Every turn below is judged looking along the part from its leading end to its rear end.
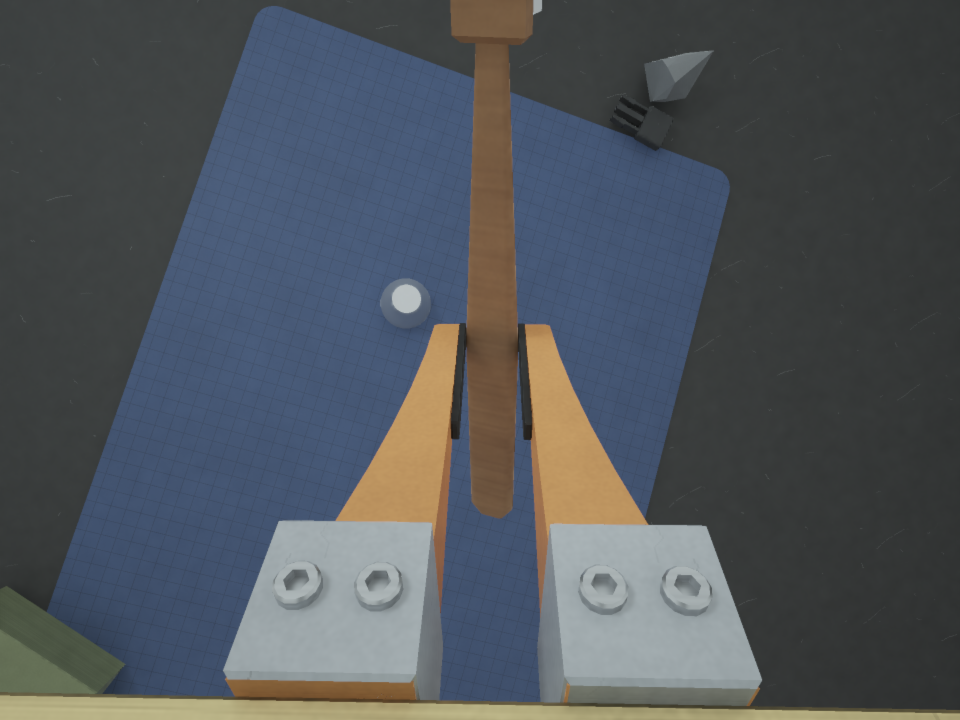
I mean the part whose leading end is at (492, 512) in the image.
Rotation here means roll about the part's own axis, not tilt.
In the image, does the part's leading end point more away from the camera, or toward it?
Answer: Away
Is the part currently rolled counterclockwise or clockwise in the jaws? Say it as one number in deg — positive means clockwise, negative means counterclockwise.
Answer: -17.9
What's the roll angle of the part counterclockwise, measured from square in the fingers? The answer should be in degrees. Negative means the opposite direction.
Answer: 17.9
